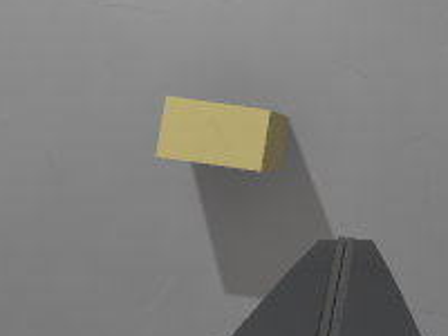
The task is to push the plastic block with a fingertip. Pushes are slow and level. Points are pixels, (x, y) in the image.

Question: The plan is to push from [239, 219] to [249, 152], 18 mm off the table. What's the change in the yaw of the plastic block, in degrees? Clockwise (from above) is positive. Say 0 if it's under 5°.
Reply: -17
